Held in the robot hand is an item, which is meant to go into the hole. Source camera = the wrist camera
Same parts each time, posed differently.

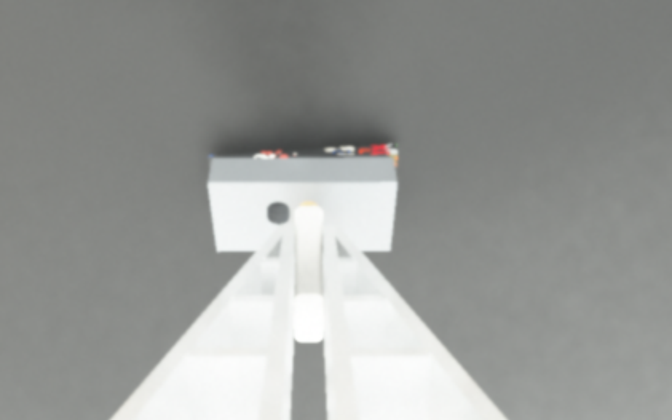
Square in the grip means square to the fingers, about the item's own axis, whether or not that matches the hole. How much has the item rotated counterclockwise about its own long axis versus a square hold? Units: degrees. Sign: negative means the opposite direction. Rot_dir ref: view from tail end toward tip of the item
0.2
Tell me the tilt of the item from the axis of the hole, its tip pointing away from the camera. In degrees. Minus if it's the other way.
0.0
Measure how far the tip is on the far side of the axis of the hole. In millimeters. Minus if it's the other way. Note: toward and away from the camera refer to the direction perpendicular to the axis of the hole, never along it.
-1.1
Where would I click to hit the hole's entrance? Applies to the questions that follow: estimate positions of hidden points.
[278, 213]

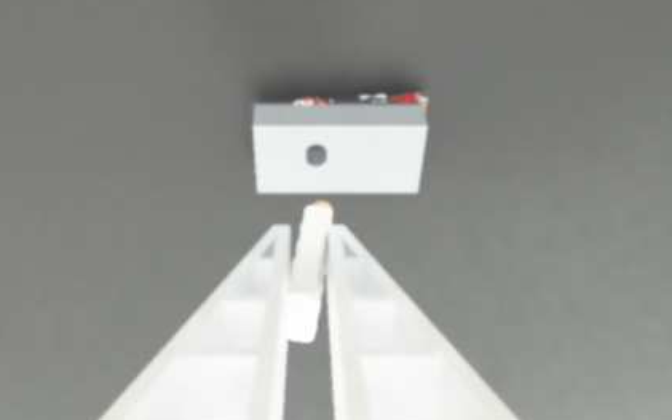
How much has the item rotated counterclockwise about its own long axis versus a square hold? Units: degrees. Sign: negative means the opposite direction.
-0.8
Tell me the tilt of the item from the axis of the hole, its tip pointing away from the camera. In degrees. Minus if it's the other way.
1.3
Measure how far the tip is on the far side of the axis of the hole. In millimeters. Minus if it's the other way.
0.5
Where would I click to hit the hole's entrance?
[316, 155]
